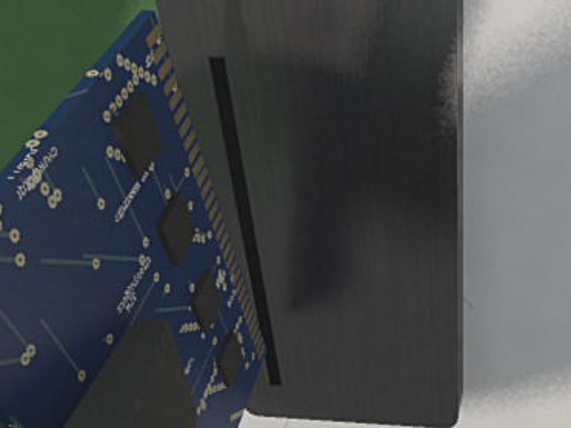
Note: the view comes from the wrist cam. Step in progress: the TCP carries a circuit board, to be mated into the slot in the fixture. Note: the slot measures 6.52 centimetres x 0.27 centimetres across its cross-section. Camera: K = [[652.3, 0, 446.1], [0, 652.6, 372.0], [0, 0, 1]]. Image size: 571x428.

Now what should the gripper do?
Swing the circuit board's rear end 21° toward the top of the picture, pivoting on its leading end. Twist it 4° counterclockwise, as seen from its rear end. Shift the circuit board 0.0048 m left and 0.0115 m toward the bottom of the picture. Then guide it straight in.

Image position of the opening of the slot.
(249, 244)

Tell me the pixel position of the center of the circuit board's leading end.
(220, 221)

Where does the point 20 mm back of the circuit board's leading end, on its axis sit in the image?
(173, 315)

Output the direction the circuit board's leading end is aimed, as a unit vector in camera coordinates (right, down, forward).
[0.12, -0.79, 0.60]

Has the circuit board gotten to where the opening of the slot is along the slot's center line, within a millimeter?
No

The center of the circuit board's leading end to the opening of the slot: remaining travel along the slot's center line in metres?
0.0193 m

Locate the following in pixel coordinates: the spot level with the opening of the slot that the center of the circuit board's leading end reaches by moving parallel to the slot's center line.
(264, 186)
